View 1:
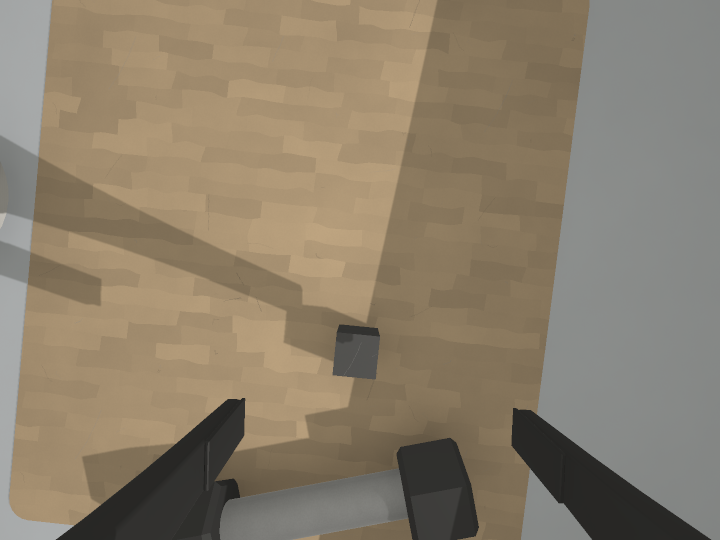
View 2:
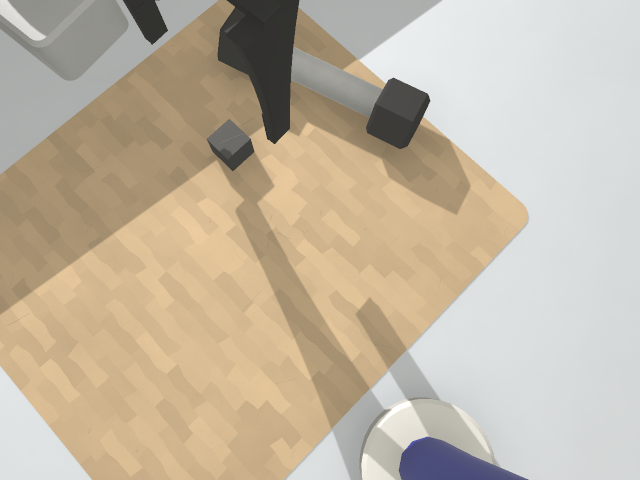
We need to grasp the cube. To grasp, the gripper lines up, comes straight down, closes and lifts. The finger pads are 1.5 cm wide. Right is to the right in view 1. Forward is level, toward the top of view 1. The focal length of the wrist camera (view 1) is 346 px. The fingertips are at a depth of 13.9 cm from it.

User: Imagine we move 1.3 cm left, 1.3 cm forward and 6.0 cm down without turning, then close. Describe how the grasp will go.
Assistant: It's held firmly, and lifts cleanly.

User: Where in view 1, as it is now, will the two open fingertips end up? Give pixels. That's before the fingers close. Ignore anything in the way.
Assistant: (256, 346) and (443, 353)

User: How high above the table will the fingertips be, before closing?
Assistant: 1.7 cm

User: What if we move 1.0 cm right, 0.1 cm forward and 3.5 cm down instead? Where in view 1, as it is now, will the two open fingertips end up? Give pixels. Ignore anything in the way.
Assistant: (288, 384) and (501, 392)

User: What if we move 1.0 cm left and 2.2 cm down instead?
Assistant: (239, 395) and (469, 403)

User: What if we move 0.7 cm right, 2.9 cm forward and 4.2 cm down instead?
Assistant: (283, 324) and (489, 332)

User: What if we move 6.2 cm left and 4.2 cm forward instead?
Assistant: (88, 312) and (358, 322)

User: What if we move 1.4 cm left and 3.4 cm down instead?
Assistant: (240, 385) and (454, 393)

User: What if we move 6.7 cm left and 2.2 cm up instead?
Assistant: (22, 446) and (340, 458)
